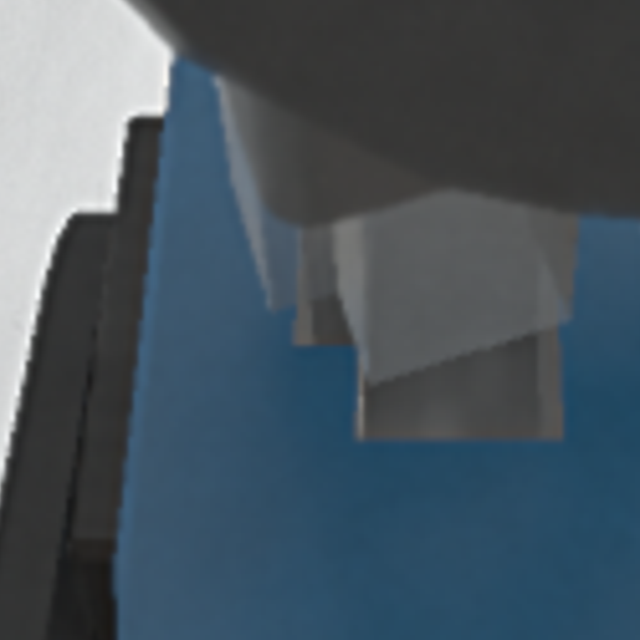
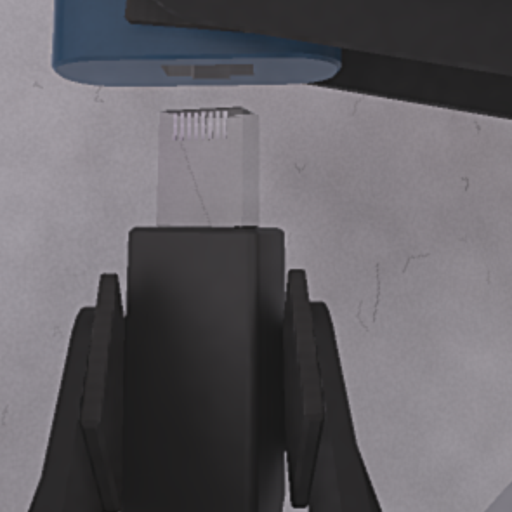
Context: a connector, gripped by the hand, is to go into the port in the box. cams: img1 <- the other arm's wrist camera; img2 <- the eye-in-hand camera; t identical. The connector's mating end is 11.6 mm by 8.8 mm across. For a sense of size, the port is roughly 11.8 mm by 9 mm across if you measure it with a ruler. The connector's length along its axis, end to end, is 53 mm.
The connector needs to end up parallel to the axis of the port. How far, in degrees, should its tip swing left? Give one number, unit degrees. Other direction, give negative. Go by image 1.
0
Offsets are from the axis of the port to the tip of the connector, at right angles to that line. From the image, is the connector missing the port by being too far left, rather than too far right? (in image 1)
Yes
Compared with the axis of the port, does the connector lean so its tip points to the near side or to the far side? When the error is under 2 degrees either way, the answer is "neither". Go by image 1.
neither
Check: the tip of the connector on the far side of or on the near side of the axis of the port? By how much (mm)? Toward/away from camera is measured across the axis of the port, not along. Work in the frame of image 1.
0 mm
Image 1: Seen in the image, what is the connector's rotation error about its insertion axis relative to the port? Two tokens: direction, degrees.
anticlockwise 19
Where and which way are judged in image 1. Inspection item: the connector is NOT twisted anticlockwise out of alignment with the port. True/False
False
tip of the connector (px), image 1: [413, 199]
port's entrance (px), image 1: [458, 273]
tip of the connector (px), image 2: [210, 112]
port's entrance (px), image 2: [208, 70]
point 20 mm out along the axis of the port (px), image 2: [208, 224]
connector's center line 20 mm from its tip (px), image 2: [207, 267]
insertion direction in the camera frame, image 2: [-0.01, -0.99, 0.17]
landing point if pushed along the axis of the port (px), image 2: [210, 73]
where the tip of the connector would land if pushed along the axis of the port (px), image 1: [414, 276]
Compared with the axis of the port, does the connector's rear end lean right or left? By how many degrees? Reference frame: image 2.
1 degree left
